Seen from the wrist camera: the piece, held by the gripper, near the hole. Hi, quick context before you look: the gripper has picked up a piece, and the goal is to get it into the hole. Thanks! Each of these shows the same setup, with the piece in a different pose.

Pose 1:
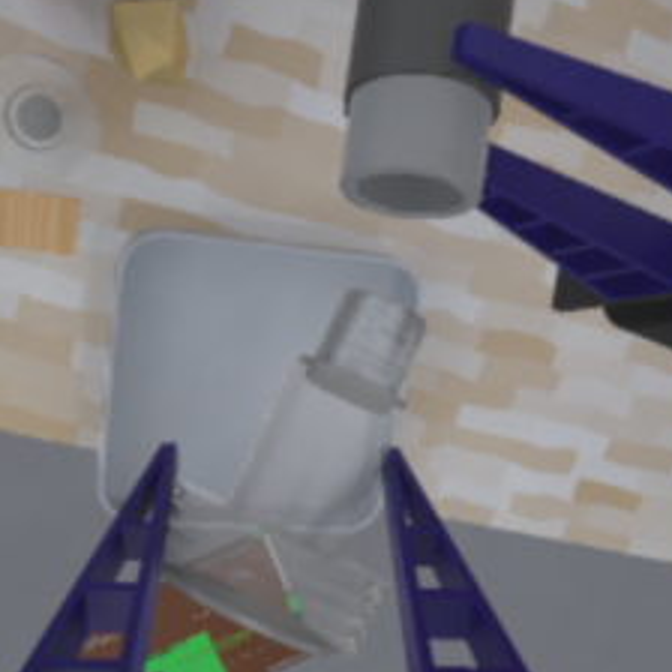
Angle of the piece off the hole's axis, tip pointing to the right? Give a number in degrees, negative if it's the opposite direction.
17
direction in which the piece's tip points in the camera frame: [0.43, -0.90, 0.06]

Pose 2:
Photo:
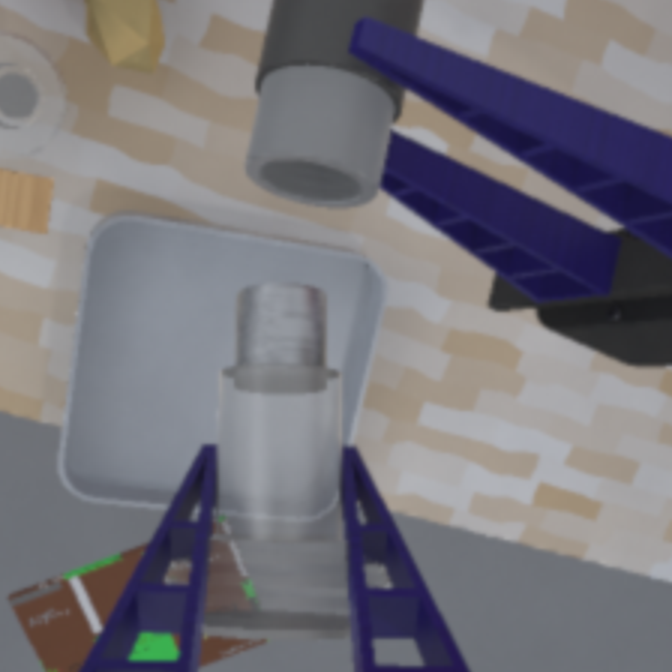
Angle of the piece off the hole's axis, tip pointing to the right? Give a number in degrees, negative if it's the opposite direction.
-11
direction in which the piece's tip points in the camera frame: [0.02, -0.99, 0.11]

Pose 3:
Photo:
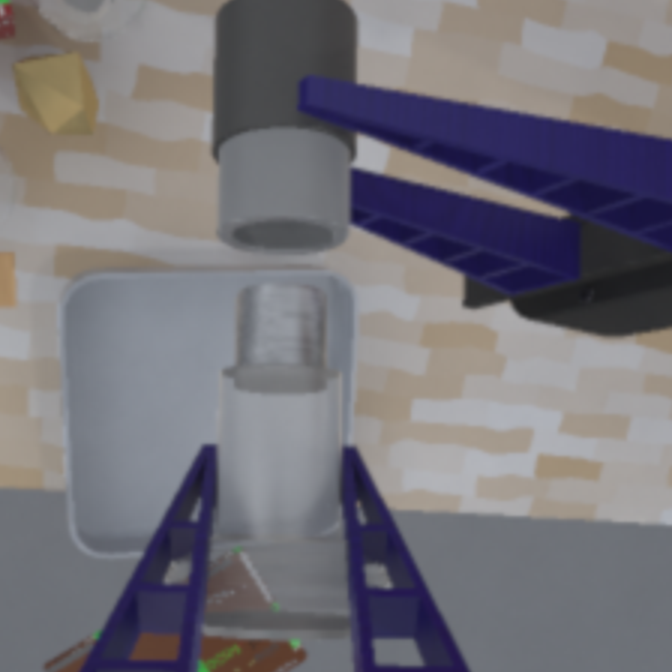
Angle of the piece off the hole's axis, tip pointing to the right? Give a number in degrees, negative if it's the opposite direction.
0
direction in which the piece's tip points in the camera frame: [0.02, -0.99, 0.11]

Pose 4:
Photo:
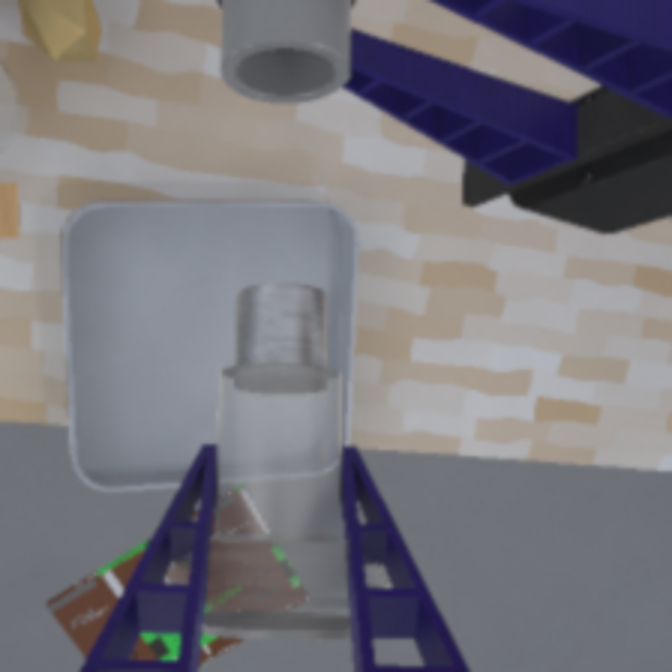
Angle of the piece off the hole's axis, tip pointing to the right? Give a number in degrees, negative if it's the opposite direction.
0
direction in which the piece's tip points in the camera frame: [0.02, -0.99, 0.11]
